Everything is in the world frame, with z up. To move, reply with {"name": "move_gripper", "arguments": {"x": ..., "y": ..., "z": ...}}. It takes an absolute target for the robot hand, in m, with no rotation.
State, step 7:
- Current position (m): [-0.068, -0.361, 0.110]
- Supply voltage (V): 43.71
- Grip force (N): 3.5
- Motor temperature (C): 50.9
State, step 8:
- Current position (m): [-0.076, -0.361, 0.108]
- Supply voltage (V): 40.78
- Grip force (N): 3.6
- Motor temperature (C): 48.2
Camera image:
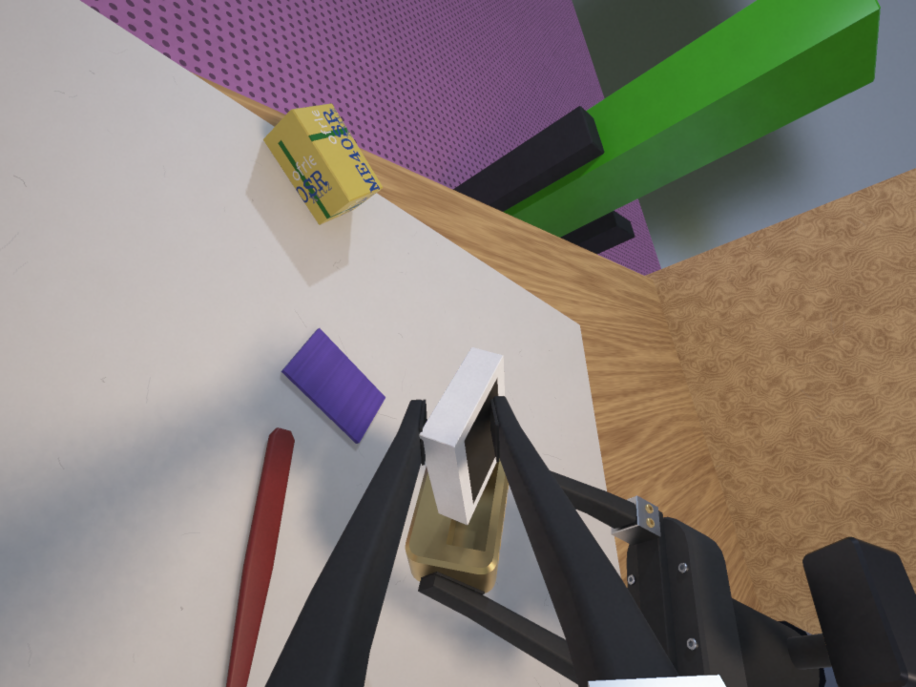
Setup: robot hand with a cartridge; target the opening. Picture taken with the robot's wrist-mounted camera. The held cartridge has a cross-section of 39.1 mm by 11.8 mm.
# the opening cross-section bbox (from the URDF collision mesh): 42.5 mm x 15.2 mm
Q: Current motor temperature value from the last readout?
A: 48.2 C
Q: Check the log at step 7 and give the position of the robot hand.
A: [-0.068, -0.361, 0.110]
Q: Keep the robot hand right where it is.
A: {"name": "move_gripper", "arguments": {"x": -0.076, "y": -0.361, "z": 0.108}}
